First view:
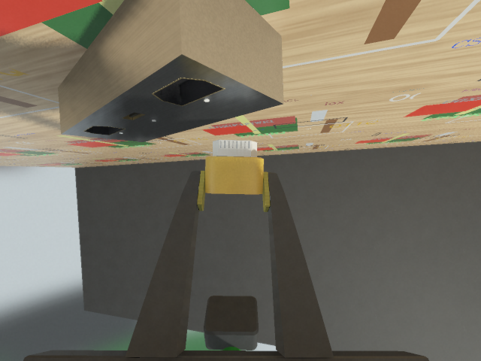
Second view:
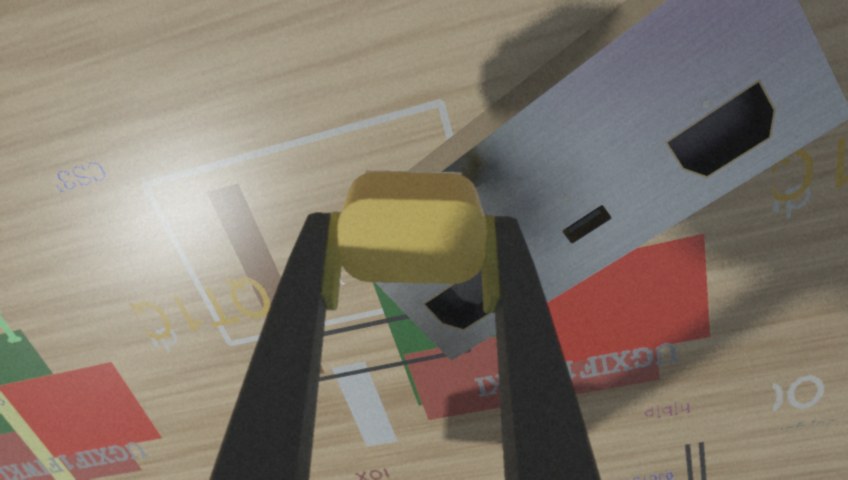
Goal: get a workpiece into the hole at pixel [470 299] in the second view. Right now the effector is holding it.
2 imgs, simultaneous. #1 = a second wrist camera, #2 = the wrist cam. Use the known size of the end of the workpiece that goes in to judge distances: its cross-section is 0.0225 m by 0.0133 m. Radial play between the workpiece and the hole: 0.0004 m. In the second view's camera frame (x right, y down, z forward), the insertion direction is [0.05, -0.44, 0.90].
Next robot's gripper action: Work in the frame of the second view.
Swing the workpiece's back end 4° left, pivoting on its leading end. Turn it 41° counterclockwise, as seen from its back end. Move the workpiece 0.016 m right and 0.036 m away from the camera. Then push it straight in.
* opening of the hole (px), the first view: (184, 92)
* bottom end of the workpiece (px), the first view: (235, 141)
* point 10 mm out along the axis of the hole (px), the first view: (186, 122)
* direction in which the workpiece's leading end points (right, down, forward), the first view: [0.02, -1.00, -0.04]
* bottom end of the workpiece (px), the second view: (413, 197)
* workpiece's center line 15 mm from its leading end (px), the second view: (412, 221)
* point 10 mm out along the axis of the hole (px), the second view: (471, 319)
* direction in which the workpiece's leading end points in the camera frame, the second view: [-0.01, -0.43, 0.90]
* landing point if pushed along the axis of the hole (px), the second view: (416, 181)
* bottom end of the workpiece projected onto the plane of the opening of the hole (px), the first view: (234, 118)
